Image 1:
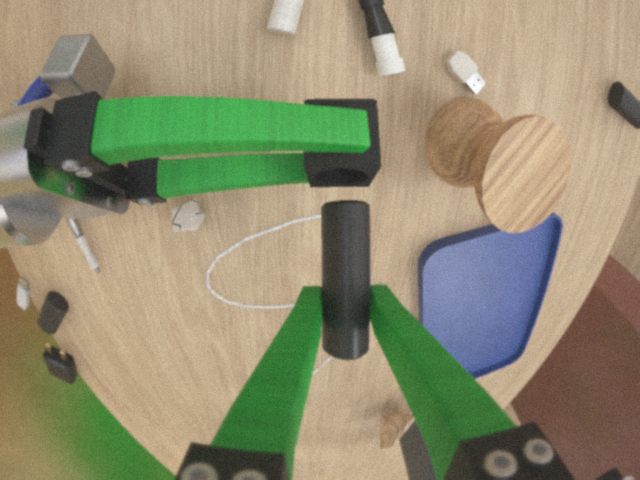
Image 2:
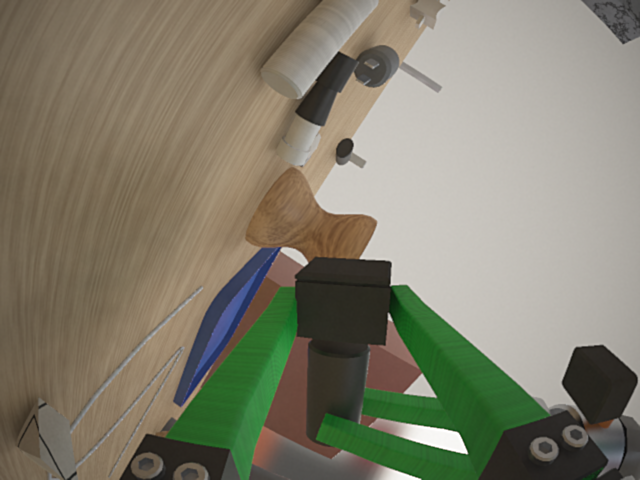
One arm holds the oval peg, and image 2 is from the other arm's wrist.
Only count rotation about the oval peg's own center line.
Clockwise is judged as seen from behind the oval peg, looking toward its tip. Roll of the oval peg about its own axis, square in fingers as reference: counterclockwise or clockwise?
Clockwise
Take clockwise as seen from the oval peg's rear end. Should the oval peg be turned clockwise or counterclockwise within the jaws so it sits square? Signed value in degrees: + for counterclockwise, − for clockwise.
4.5
